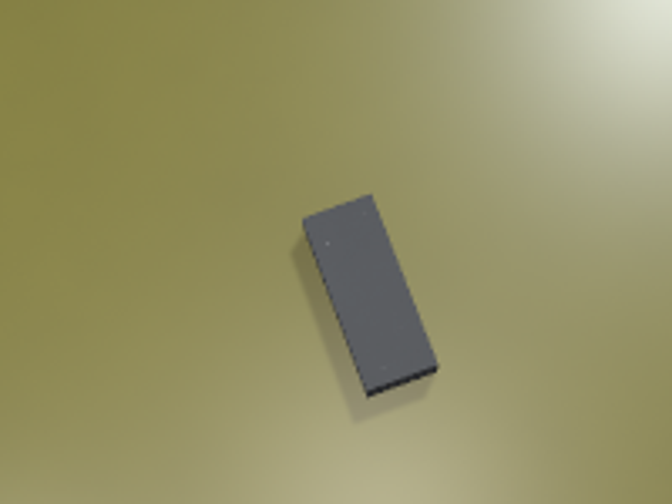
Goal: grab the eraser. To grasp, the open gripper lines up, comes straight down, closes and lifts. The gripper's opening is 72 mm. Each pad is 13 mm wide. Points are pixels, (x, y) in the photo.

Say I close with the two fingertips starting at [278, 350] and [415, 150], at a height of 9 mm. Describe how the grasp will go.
It's held firmly, and lifts cleanly.
